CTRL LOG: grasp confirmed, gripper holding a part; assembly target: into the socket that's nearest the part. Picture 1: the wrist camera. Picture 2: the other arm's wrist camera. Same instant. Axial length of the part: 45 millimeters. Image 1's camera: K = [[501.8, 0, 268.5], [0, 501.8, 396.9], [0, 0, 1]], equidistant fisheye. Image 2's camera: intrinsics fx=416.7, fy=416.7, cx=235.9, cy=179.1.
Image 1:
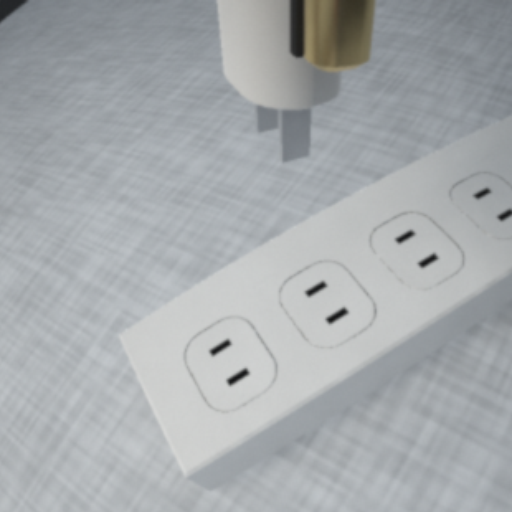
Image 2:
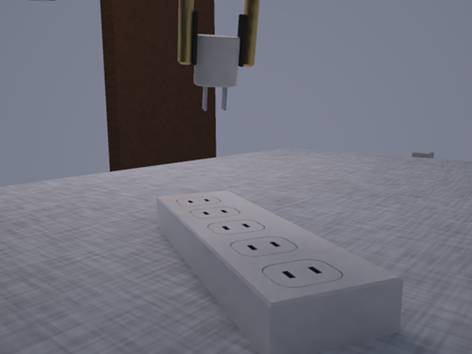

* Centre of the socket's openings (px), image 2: (215, 212)

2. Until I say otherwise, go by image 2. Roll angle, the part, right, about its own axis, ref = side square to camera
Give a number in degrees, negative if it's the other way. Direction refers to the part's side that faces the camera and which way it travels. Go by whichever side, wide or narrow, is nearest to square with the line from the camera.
14
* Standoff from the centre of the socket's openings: 67.1 mm
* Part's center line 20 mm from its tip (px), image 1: (280, 62)
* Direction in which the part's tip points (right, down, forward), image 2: [-0.07, 0.93, 0.37]
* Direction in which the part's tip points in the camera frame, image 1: [0.03, 0.46, 0.89]
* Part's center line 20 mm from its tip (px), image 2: (215, 78)

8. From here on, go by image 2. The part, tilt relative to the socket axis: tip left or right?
Left

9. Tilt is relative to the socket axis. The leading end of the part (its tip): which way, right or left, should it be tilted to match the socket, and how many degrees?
Right, 4°
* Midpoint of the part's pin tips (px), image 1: (281, 143)
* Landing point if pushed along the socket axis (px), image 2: (215, 211)

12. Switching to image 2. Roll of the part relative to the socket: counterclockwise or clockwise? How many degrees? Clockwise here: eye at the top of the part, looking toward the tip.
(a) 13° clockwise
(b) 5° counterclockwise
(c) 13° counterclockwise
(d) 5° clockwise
d

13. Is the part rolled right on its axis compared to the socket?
No
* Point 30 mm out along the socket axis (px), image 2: (214, 167)

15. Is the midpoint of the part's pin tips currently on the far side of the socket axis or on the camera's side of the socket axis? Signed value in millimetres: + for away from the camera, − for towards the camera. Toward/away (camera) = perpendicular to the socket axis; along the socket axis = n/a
0.9

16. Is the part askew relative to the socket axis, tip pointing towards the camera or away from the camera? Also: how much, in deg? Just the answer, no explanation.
12° away

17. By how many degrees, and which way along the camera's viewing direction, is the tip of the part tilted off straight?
12° away from the camera
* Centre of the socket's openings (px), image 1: (326, 302)
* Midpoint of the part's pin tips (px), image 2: (214, 109)
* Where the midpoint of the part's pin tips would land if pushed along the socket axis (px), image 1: (323, 302)
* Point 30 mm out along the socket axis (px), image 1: (312, 245)
